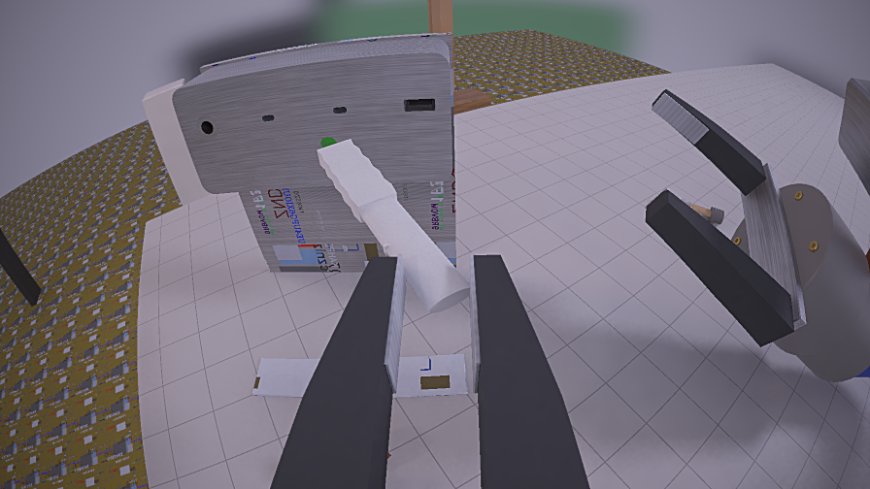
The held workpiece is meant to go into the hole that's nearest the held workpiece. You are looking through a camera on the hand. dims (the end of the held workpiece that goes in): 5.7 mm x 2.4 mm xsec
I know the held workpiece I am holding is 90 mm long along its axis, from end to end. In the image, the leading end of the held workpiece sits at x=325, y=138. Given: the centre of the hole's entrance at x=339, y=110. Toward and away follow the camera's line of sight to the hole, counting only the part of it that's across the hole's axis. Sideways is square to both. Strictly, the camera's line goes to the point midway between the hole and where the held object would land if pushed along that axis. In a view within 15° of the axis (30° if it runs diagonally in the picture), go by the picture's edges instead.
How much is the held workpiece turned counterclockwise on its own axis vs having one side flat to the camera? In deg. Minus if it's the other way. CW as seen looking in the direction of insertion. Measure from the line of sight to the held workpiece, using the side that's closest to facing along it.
-23
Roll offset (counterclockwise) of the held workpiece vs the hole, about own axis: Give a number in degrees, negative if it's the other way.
0
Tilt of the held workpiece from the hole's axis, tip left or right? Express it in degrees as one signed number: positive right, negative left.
-27
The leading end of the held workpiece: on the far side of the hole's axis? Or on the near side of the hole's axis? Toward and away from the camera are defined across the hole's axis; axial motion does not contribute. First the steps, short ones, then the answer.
Tip at x=325, y=138, hole at x=339, y=110
Gap along the axis ≈ 20.0 mm
Pushed straight in, it lands at x=337, y=118
Its miss has a component of 8.8 px to the far side
Scale that way ≈ 2.11 px/mm
Offset = 8.8 / 2.11 = 4.2 mm
Answer: Far side
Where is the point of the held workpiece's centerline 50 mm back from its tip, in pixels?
x=377, y=205
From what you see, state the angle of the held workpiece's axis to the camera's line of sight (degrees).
29 deg
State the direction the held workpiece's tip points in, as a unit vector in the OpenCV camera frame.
[-0.51, -0.59, 0.63]
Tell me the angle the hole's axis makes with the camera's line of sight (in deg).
25 deg
